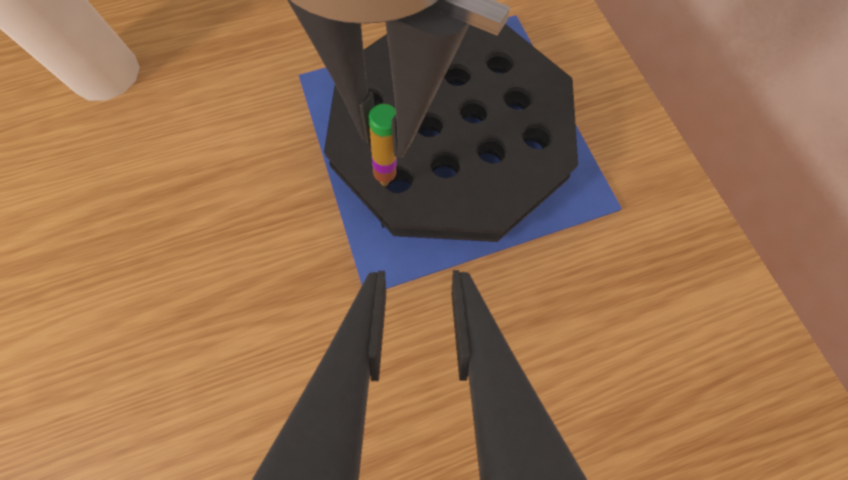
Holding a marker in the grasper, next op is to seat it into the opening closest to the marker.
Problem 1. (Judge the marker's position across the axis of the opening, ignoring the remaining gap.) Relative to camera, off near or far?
Near
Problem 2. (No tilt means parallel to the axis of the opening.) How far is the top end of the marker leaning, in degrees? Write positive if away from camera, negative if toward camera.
-3°
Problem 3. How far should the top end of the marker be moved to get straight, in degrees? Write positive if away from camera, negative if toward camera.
+3°
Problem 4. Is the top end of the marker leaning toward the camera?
Yes
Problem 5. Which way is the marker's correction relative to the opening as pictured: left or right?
Right
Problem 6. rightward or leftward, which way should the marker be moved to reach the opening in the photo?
rightward
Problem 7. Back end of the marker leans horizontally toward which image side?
Right
